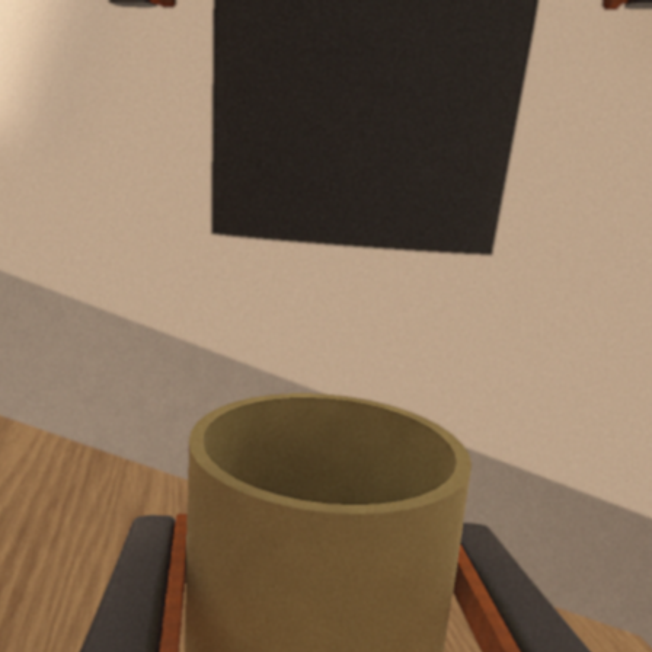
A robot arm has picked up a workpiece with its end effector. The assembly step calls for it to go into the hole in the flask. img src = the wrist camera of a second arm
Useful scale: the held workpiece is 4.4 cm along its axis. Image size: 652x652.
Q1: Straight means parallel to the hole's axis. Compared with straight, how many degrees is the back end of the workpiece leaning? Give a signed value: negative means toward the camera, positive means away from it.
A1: +9.7°

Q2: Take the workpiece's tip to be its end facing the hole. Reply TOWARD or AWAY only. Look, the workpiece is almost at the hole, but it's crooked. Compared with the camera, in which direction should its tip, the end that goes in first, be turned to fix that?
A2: AWAY

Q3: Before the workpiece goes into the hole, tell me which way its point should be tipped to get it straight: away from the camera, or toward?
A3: Away

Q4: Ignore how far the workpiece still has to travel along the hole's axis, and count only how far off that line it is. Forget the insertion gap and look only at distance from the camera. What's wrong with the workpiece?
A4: Too close to the camera.

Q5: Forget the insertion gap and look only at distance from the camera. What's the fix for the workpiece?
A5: Move it away from the camera.

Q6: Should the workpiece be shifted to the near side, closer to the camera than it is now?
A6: No
